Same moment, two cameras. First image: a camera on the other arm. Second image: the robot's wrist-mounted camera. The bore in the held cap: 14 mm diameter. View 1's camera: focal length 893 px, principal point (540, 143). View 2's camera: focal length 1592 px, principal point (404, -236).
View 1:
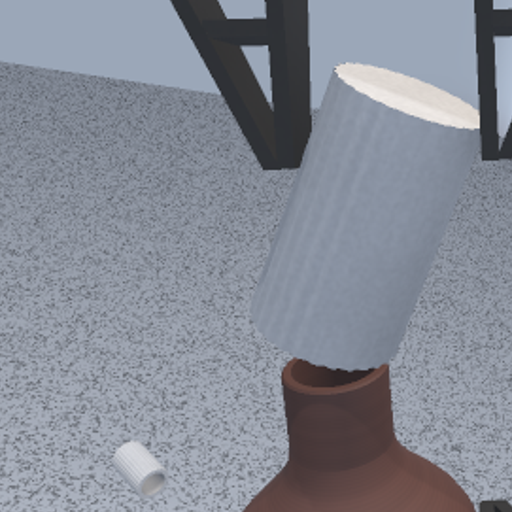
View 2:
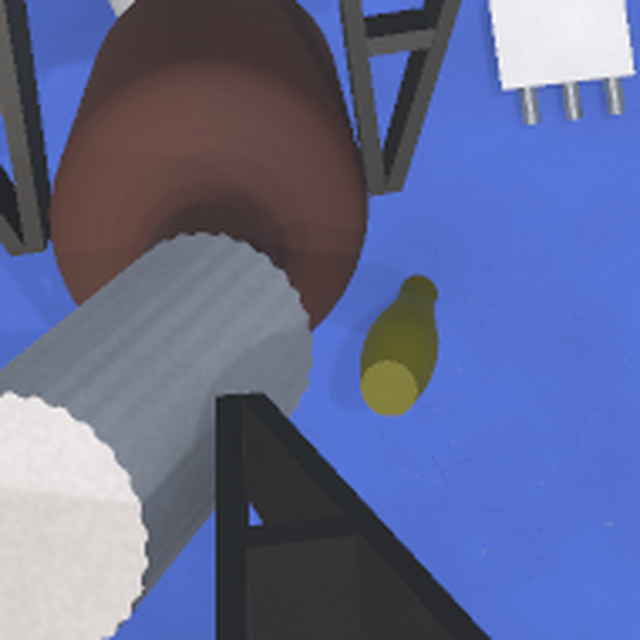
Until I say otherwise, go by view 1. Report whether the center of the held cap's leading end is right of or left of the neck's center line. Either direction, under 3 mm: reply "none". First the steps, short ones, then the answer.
Leading end at (325, 326), neck at (335, 365)
Gap along the axis ≈ 5.5 mm
Pushed straight on, it lands at (329, 365)
Its miss has a component of 5.5 px left
Scale that way ≈ 8.12 px/mm
Offset = 5.5 / 8.12 = 0.7 mm
Final answer: none

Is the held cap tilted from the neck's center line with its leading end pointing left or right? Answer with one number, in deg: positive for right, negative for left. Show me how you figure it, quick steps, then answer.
Leading end at (325, 326)
30 mm back along its center line: (407, 109)
If it were straight, that would be at (302, 92)
The difference has a component of 102.0 px right
At about 8.64 px/mm, that's 102.0 / 8.64 = 11.8 mm
Its rear end leans asin(11.8 / 30) = 23° that way, so its leading end points left
Final answer: -23

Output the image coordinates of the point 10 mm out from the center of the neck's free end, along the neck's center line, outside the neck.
(327, 292)

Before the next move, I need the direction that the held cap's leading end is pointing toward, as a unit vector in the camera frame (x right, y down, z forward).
[-0.37, 0.90, 0.22]

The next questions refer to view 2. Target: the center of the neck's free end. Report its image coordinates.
(207, 312)

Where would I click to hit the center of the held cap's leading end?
(214, 336)

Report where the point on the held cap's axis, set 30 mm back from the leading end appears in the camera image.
(39, 511)

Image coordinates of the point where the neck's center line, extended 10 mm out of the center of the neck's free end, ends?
(205, 359)

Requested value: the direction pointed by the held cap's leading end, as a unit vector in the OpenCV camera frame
[0.30, -0.07, 0.95]

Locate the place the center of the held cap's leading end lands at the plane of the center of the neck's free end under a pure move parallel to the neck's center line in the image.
(214, 312)

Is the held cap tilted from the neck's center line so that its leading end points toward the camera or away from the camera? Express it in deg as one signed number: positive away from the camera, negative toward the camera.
-2

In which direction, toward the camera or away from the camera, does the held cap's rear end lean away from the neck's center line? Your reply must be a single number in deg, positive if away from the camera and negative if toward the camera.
2
